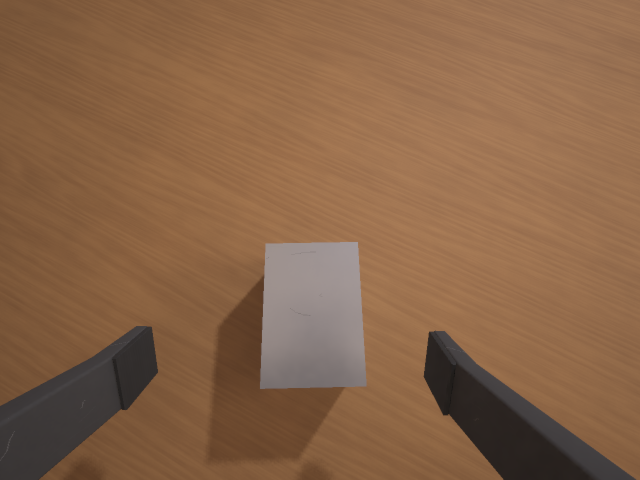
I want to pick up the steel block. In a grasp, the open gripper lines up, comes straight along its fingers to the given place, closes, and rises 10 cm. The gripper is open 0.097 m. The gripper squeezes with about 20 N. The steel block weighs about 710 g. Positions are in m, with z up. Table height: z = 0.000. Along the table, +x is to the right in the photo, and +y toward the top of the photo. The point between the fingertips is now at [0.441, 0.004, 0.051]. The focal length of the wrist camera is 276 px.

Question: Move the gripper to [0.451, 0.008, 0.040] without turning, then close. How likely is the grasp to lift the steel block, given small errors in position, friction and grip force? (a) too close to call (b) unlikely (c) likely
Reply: b

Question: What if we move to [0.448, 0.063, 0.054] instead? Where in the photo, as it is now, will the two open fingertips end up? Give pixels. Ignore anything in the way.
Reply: [192, 198] and [427, 201]

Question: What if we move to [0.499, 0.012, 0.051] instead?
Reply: [317, 327] and [581, 331]
